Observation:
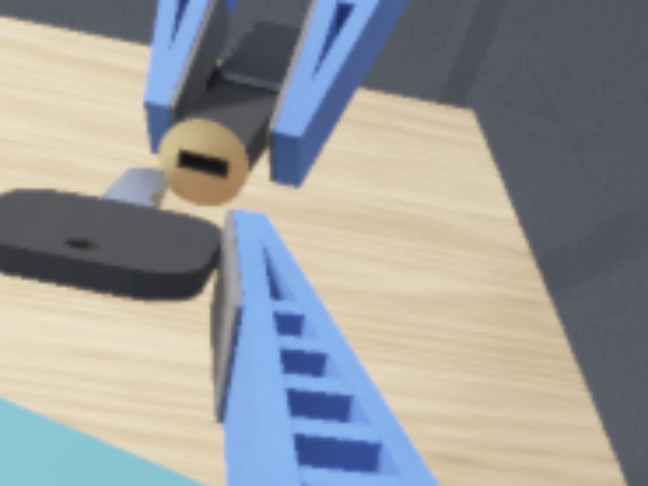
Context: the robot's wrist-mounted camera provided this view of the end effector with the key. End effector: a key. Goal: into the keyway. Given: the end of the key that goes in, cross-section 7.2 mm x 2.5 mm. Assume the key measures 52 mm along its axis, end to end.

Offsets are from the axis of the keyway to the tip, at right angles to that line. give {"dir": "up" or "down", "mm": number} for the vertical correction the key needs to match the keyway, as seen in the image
{"dir": "up", "mm": 2.6}
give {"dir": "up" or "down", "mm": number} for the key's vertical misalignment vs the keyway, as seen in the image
{"dir": "down", "mm": 2.6}
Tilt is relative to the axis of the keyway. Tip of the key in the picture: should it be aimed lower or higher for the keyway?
higher
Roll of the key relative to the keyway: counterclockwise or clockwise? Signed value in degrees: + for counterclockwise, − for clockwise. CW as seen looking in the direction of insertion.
1.5
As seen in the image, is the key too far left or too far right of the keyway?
Too far left
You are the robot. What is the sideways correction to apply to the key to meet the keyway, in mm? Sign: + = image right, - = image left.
+6.7 mm
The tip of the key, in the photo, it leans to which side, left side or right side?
left
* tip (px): (156, 177)
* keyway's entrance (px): (203, 163)
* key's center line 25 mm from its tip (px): (119, 216)
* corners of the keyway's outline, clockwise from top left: (178, 148), (230, 160), (227, 179), (175, 166)
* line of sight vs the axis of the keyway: 26.5°
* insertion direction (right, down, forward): [0.27, -0.39, 0.88]
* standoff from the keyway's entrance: 0.5 mm
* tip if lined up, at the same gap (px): (202, 165)
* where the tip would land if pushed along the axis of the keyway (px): (157, 175)
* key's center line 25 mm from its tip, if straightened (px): (96, 248)
